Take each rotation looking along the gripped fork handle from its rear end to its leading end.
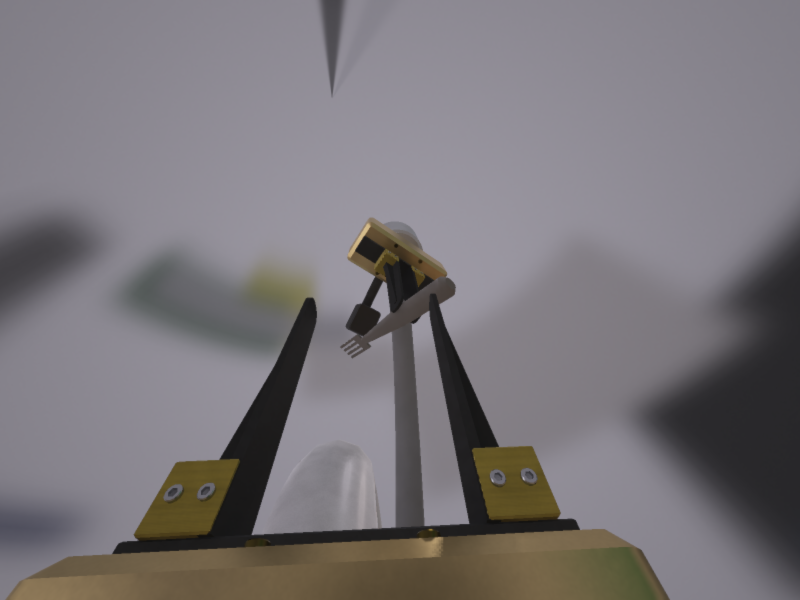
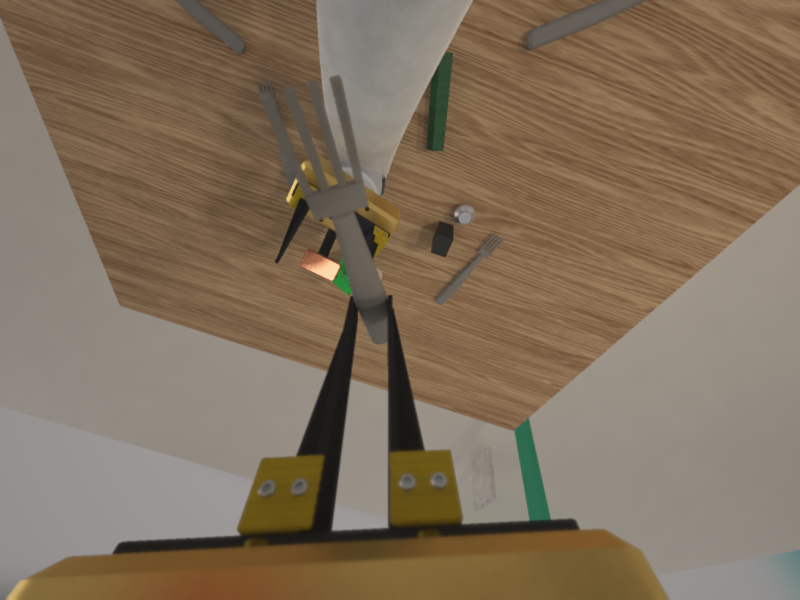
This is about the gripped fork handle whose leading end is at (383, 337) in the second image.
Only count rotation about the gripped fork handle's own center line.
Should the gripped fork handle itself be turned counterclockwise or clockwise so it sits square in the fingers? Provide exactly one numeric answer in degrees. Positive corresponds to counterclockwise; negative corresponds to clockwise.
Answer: -15
